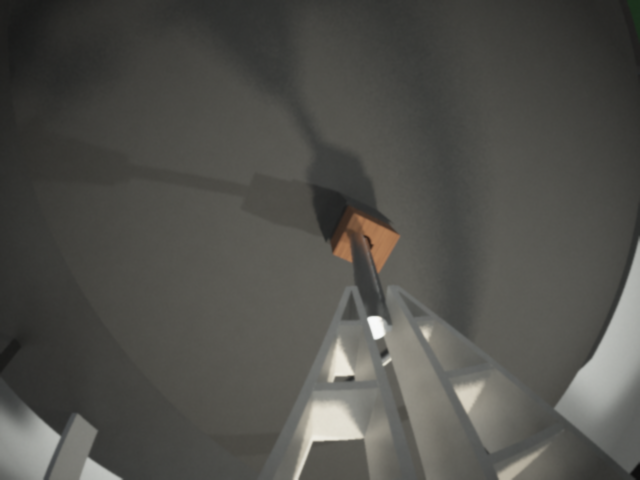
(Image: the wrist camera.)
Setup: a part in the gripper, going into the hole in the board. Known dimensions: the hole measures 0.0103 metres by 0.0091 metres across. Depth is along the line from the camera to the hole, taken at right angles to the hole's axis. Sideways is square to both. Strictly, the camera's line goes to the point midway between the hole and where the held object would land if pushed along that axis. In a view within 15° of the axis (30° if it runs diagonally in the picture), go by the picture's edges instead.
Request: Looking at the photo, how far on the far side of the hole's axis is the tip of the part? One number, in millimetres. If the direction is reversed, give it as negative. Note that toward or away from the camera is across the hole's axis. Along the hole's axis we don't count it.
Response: -5
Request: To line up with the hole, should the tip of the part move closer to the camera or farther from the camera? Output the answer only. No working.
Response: Farther
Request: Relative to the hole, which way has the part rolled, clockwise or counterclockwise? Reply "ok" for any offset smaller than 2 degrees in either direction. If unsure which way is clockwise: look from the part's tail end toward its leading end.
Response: Counterclockwise
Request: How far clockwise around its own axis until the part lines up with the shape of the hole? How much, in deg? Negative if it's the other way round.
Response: 24
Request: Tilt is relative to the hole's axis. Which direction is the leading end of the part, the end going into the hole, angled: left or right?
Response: right
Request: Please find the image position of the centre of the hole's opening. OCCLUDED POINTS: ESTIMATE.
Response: (363, 243)
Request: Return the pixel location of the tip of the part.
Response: (356, 239)
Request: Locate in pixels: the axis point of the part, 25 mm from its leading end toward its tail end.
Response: (360, 258)
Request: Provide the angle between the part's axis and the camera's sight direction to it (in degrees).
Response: 20
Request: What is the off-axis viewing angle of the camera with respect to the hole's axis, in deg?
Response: 23
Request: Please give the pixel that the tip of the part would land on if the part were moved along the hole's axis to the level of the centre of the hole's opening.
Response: (356, 238)
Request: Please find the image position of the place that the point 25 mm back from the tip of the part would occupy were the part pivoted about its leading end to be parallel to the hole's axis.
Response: (365, 258)
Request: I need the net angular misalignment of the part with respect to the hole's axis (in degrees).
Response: 5
